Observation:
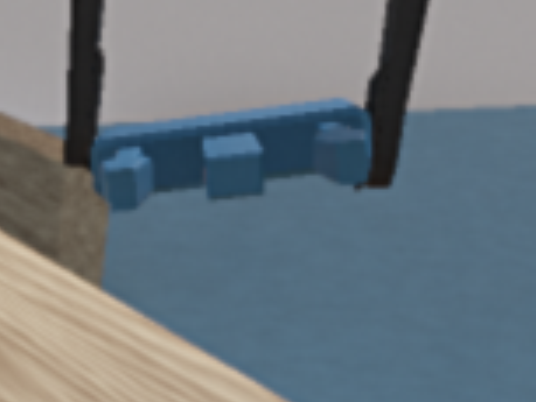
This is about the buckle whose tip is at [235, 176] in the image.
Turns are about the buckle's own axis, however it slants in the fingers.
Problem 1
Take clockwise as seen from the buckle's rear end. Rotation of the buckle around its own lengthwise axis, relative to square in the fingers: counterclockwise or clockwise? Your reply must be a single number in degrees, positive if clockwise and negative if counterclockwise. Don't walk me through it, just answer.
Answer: 11
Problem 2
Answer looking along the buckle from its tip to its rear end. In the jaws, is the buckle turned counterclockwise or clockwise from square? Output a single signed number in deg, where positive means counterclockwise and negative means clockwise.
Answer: 11
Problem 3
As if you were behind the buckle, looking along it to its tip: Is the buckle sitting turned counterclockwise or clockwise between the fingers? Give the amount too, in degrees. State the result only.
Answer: Clockwise, 11°
